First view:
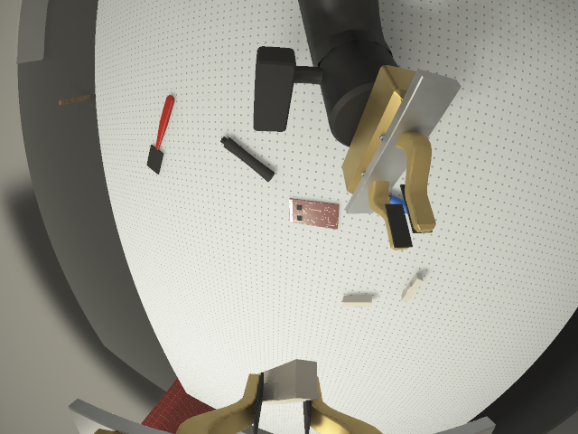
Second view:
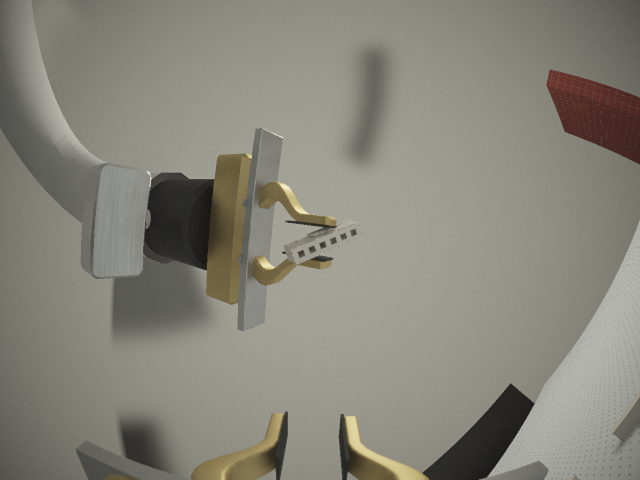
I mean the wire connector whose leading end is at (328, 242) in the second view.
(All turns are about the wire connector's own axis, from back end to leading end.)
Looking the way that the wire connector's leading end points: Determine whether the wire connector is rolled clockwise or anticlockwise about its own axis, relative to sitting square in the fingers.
clockwise
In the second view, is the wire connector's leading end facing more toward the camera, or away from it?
toward
